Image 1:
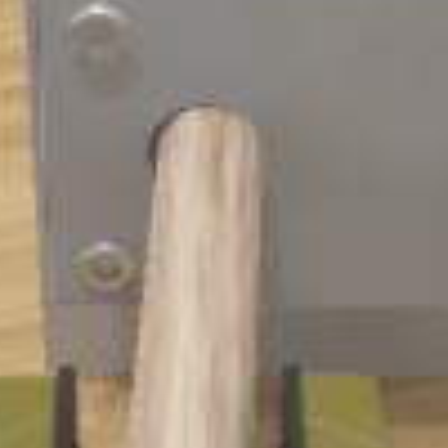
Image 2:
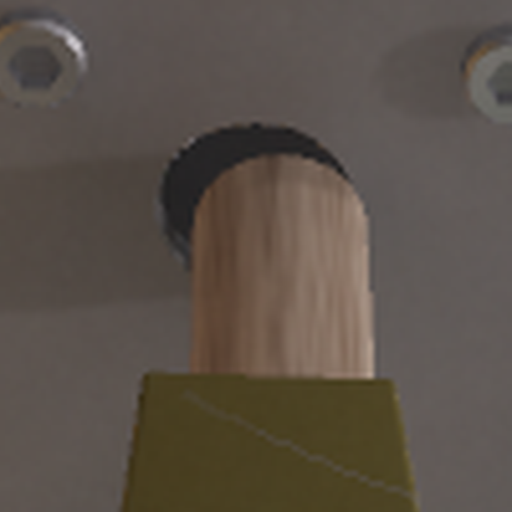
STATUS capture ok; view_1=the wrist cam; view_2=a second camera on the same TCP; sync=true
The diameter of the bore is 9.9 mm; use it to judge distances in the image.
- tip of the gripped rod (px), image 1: [210, 151]
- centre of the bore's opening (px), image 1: [205, 156]
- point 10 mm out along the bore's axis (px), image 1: [204, 222]
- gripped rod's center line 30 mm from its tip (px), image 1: [194, 370]
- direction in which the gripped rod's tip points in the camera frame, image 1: [0.05, -0.66, 0.75]
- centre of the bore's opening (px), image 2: [253, 208]
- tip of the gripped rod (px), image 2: [279, 230]
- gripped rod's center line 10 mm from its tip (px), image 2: [281, 336]
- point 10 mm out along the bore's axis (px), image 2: [254, 318]
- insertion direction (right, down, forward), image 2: [0.00, -0.65, 0.76]
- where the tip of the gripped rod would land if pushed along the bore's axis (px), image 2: [279, 216]
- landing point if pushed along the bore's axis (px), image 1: [210, 143]
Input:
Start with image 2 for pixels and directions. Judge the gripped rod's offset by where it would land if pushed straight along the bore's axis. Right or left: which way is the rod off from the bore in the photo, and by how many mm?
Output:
Right, 1 mm
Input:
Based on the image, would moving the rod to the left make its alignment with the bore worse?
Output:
No
